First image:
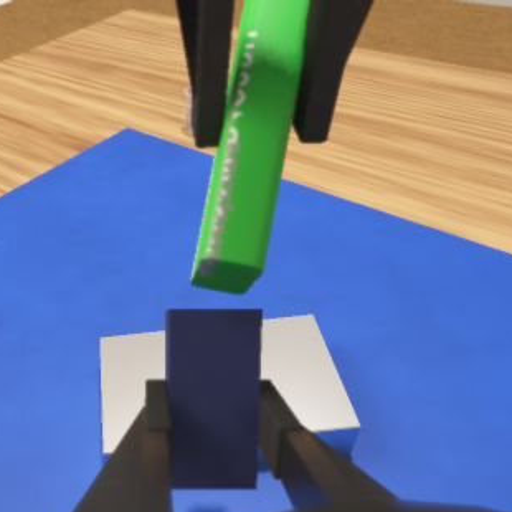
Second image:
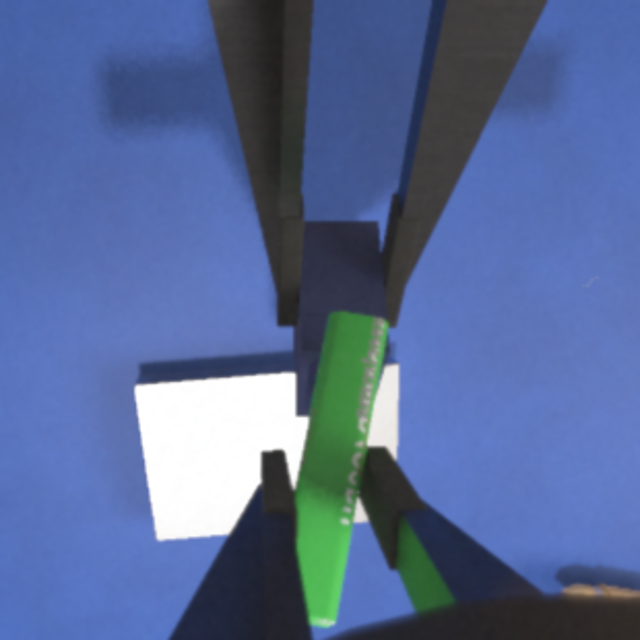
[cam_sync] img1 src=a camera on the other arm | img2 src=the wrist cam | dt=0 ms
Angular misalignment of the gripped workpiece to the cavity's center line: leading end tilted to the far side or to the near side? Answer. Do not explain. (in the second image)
near side
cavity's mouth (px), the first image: (208, 309)
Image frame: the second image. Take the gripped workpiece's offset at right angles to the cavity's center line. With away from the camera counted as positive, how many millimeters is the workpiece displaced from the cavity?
-27.3 mm
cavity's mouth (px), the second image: (338, 387)
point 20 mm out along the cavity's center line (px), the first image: (209, 231)
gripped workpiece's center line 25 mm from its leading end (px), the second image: (333, 442)
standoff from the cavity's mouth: 6.0 mm
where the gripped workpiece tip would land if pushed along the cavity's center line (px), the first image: (223, 307)
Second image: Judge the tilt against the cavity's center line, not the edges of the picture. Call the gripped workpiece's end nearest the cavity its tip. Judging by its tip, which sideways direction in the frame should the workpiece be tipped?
Left
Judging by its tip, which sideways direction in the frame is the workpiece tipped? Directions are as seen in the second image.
Right
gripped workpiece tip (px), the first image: (224, 278)
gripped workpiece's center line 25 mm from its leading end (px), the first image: (245, 163)
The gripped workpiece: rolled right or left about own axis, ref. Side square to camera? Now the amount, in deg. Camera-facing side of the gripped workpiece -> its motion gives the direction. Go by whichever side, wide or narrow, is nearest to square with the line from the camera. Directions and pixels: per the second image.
2° right
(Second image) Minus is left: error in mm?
4.3 mm
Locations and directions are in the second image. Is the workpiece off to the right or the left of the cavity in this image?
The right
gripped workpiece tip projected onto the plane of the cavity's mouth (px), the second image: (352, 318)
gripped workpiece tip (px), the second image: (353, 339)
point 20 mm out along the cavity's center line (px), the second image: (341, 453)
